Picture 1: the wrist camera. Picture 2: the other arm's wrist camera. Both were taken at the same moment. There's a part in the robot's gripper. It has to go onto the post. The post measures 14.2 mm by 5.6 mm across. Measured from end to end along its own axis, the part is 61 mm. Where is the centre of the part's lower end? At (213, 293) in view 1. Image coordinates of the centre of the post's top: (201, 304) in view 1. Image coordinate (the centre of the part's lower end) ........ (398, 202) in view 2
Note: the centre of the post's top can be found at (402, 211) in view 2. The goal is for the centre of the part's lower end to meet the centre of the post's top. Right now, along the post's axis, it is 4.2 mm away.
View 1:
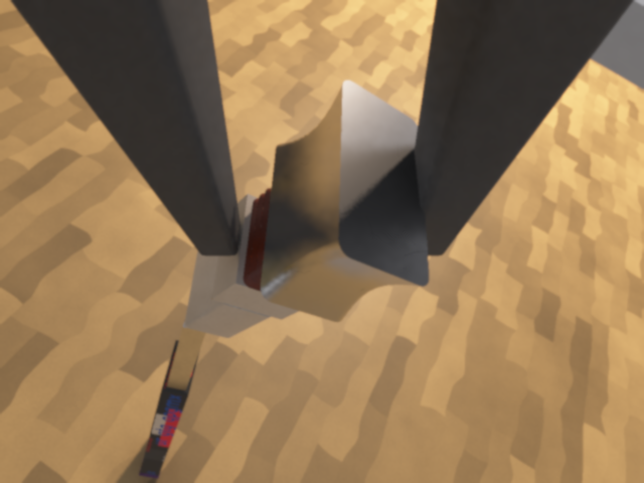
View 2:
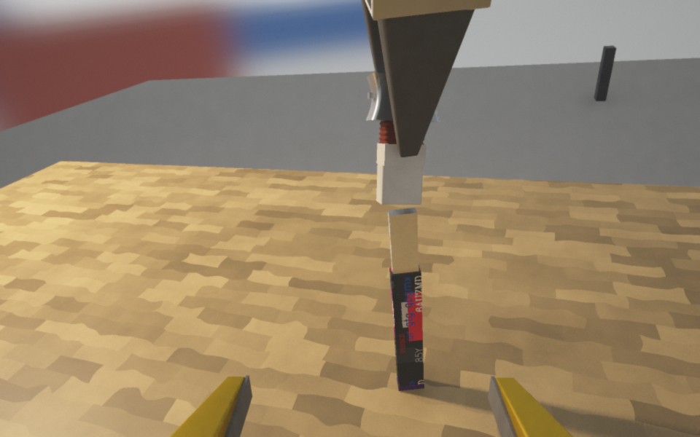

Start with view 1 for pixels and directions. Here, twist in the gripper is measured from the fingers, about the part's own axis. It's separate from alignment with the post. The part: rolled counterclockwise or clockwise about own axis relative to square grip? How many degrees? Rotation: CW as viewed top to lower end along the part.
Clockwise, 3°

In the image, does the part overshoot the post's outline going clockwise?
No.

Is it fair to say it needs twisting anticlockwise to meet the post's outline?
No

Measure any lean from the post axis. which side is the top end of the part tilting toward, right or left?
right

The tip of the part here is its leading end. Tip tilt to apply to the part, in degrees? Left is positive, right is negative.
-19°

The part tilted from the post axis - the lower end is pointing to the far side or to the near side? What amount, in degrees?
Far side, 7°

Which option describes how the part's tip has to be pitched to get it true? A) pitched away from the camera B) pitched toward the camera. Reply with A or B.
B

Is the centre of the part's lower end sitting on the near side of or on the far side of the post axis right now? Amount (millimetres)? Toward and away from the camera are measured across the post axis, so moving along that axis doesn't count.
Far side, 2 mm

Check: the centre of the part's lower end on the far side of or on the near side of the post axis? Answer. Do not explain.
Far side
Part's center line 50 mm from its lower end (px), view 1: (341, 207)
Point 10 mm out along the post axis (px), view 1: (207, 283)
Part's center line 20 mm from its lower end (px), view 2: (400, 163)
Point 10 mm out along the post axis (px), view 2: (401, 194)
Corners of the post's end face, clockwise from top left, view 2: (387, 210), (415, 207), (417, 212), (389, 215)
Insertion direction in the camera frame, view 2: [0.10, 0.86, 0.50]
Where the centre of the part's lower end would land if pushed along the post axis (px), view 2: (398, 210)
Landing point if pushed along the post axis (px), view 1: (210, 301)
